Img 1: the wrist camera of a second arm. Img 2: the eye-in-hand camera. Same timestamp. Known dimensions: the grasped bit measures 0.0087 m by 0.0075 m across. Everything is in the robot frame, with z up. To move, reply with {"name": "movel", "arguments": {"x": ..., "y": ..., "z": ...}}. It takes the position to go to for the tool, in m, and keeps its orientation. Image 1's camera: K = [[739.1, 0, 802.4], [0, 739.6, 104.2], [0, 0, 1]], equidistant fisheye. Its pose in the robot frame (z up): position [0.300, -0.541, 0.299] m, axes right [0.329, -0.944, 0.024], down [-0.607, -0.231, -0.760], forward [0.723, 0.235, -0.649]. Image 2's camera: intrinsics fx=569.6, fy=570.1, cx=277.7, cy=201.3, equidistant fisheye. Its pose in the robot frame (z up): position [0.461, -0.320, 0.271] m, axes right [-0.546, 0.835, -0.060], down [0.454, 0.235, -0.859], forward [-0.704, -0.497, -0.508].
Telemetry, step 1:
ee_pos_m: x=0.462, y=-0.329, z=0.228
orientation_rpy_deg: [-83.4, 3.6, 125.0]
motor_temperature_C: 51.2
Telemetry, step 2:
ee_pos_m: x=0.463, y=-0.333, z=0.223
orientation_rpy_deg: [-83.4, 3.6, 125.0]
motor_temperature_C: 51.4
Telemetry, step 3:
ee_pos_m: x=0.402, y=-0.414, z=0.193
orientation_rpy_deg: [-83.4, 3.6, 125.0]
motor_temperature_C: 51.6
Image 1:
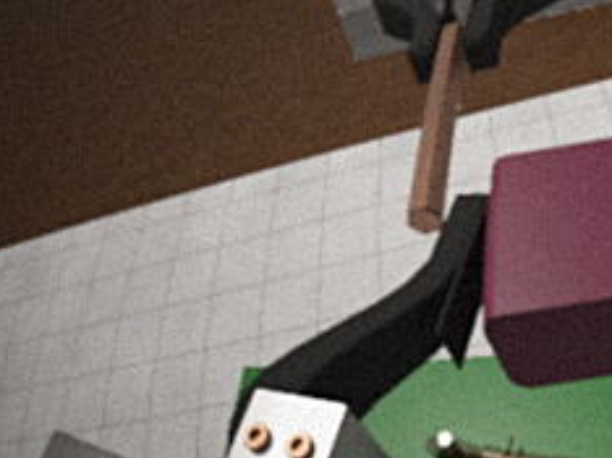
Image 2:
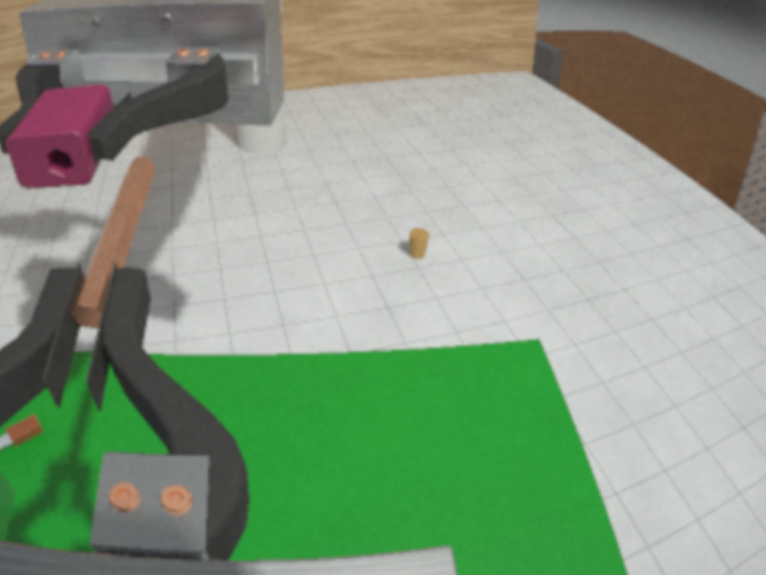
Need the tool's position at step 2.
x=0.463, y=-0.333, z=0.223
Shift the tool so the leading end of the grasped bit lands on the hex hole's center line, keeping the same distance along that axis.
{"name": "movel", "arguments": {"x": 0.418, "y": -0.437, "z": 0.197}}
